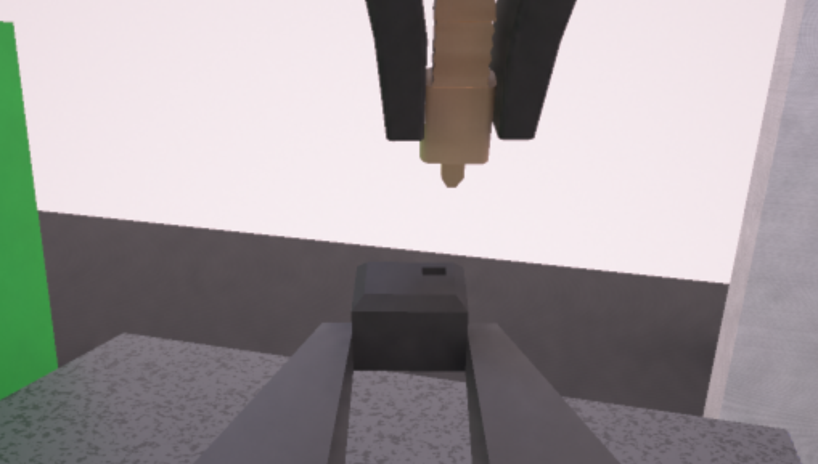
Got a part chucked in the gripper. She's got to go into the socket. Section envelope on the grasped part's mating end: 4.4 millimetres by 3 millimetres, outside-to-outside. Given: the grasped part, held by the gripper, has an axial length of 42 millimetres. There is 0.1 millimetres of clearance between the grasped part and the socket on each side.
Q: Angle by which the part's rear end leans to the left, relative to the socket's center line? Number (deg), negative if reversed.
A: -1.6

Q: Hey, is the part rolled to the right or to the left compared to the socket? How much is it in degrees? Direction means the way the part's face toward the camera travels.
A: Can't tell exactly from this view: somewhere between 15.0° left and 19.0° right. A closer look or another angle would help.

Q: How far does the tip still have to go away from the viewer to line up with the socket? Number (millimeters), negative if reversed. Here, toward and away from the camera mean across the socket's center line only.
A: -7.7

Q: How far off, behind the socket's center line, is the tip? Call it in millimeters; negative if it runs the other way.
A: 7.7

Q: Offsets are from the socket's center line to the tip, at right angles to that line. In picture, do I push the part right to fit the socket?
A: No

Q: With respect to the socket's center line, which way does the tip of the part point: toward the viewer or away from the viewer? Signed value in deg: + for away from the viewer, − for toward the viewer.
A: 9.3

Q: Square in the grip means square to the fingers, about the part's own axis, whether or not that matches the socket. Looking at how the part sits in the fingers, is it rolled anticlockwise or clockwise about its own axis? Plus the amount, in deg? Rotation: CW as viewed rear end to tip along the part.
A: Unclear from this view: probably between 13.0° clockwise and 20.0° anticlockwise. A closer look or another angle would help.
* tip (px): (451, 186)
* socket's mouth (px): (434, 271)
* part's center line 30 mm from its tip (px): (462, 30)
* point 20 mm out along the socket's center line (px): (436, 174)
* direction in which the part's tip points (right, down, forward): [-0.02, 0.73, 0.68]
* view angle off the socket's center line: 61.4°
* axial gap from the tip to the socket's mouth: 14.7 mm
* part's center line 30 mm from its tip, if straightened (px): (457, 21)
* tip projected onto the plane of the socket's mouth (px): (448, 253)
